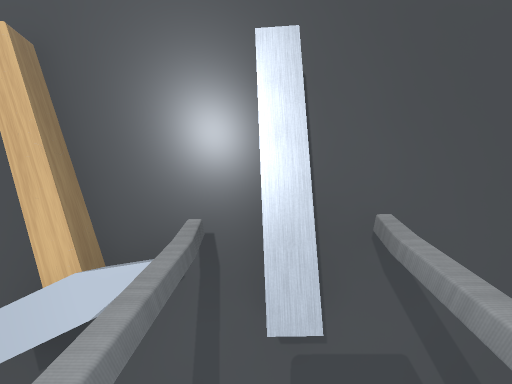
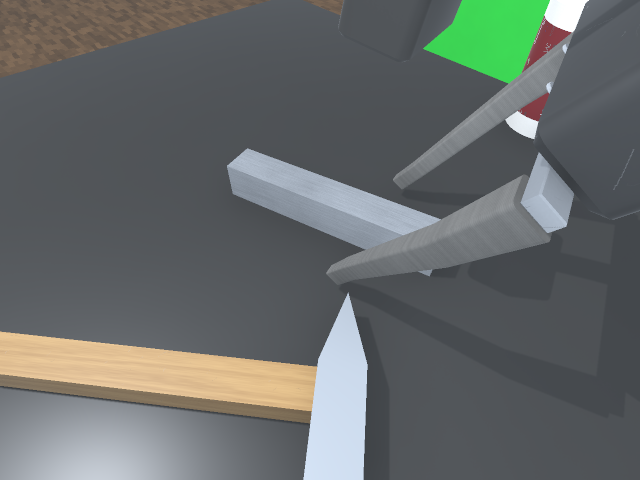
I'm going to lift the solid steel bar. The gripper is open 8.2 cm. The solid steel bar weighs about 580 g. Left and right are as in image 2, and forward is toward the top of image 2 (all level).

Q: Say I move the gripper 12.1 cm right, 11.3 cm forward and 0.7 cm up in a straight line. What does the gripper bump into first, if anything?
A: The solid steel bar
